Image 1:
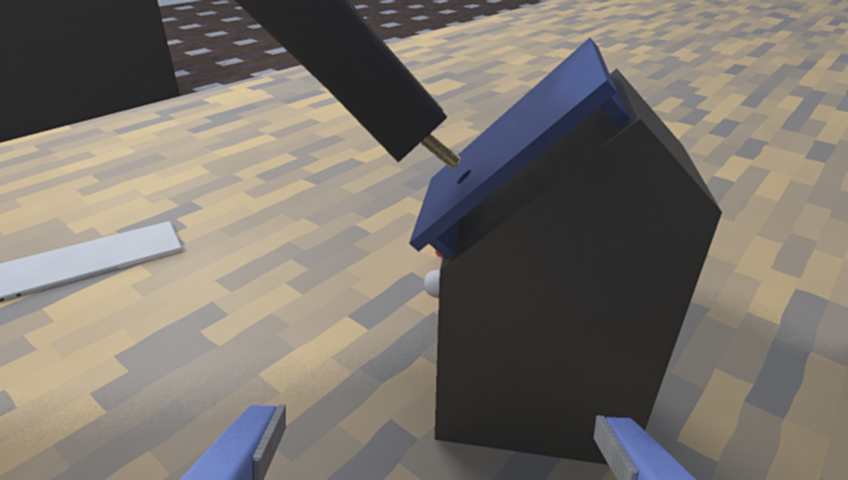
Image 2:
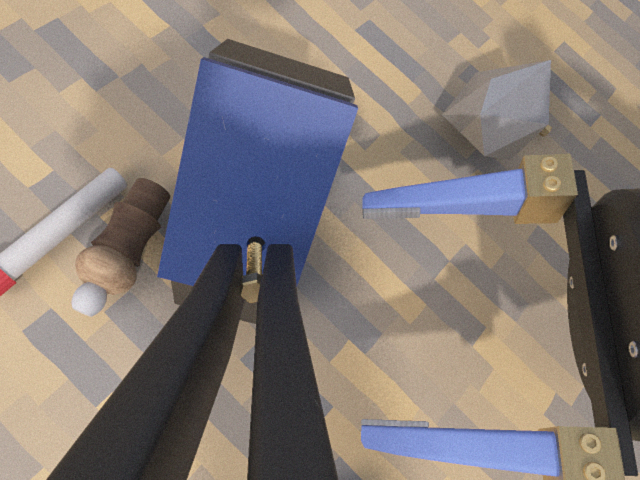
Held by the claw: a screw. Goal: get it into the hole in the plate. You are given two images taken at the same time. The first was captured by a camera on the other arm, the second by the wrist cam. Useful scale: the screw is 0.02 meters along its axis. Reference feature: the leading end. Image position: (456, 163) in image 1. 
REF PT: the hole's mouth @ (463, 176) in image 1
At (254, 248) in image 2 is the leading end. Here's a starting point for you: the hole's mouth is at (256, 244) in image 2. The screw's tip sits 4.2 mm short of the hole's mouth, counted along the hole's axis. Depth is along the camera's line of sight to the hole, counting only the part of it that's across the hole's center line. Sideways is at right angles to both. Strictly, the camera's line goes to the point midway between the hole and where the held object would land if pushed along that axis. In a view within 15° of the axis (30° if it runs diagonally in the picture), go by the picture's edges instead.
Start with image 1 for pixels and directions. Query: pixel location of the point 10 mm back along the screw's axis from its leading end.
(428, 140)

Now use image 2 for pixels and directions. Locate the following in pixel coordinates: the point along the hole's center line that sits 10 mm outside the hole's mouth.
(252, 262)

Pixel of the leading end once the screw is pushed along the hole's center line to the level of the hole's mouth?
(256, 241)

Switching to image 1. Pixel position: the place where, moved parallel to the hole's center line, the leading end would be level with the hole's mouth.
(466, 174)

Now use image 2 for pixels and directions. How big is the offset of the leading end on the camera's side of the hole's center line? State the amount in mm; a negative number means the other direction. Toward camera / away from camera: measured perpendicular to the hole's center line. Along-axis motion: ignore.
1.1

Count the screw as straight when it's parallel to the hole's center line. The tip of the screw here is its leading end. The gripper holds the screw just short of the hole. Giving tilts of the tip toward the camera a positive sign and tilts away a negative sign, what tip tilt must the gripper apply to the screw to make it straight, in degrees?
-3°

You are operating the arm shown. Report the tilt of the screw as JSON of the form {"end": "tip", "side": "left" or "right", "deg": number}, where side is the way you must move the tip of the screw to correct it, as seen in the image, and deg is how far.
{"end": "tip", "side": "right", "deg": 6}
